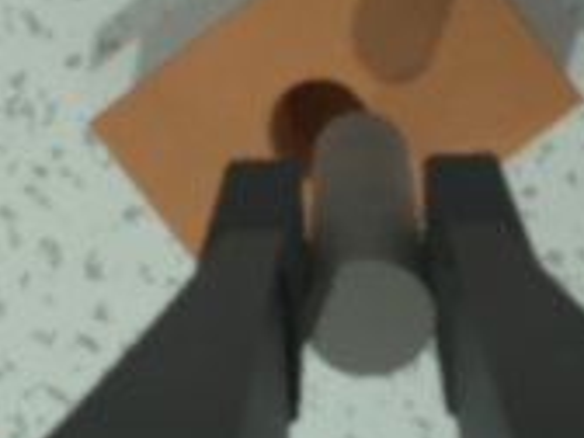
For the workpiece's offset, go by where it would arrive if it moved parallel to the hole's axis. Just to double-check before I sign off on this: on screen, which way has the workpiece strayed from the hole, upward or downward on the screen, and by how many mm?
Downward, 1.2 mm
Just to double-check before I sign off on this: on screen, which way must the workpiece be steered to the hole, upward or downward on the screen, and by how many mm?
Upward, 1.2 mm
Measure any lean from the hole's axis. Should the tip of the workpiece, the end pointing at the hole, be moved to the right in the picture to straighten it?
Yes
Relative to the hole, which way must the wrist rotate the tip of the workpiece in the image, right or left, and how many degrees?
Right, 4 degrees
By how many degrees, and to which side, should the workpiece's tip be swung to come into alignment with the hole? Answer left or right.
4 degrees, right
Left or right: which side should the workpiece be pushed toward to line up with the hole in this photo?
left
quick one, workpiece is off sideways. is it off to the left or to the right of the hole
to the right
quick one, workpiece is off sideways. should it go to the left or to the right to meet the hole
to the left
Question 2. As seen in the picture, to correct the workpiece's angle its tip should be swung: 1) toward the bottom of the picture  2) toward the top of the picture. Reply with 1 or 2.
1
